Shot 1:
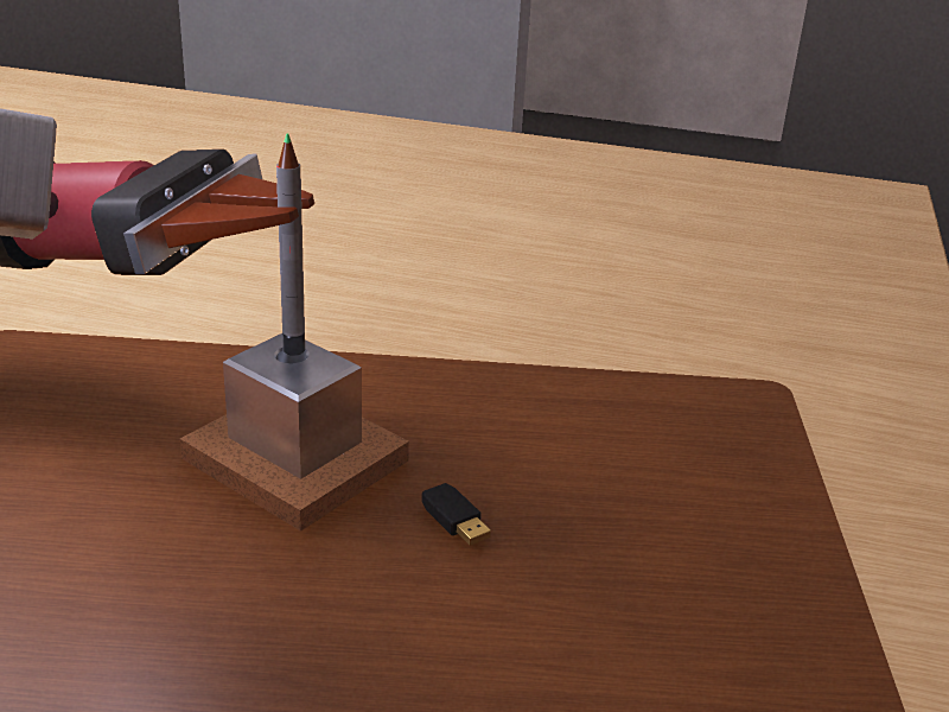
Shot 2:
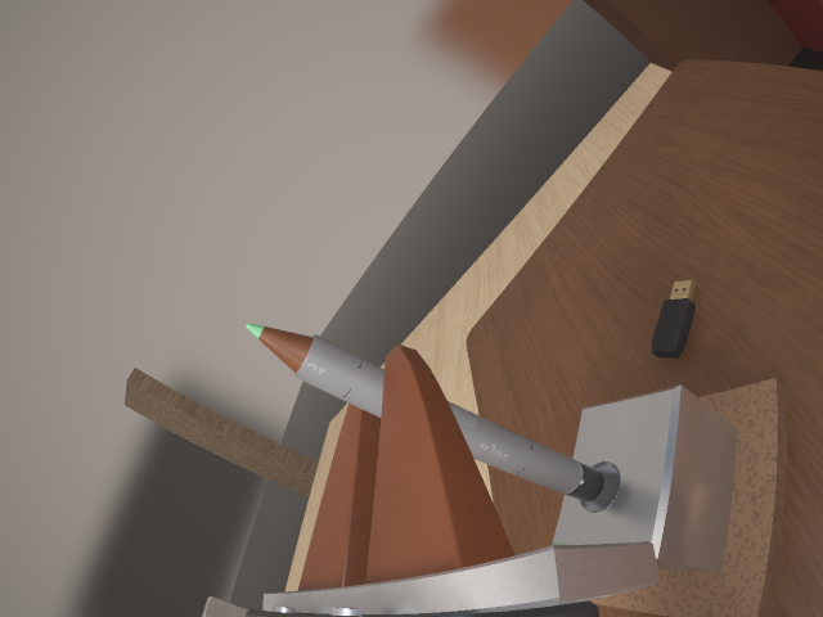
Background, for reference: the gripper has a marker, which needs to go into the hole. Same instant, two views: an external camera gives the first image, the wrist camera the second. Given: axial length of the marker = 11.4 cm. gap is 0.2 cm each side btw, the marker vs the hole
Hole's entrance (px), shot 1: (291, 354)
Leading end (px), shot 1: (294, 351)
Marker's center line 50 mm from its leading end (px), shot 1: (291, 260)
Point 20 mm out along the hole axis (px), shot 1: (290, 319)
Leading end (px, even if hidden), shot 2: (592, 486)
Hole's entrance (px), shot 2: (599, 486)
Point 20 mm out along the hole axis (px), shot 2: (558, 469)
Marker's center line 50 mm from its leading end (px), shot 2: (471, 435)
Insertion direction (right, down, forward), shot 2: [0.84, 0.48, 0.27]
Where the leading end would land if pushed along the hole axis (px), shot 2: (594, 487)
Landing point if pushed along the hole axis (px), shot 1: (294, 353)
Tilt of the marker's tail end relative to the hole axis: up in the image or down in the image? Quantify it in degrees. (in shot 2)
0°
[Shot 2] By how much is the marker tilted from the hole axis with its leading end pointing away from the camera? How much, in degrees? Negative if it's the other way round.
0
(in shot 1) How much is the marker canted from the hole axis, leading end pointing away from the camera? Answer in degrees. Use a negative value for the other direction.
-1
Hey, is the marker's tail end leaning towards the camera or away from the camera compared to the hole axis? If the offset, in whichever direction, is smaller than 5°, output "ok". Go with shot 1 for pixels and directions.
ok
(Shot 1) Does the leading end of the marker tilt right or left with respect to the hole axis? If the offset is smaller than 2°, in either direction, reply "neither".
neither
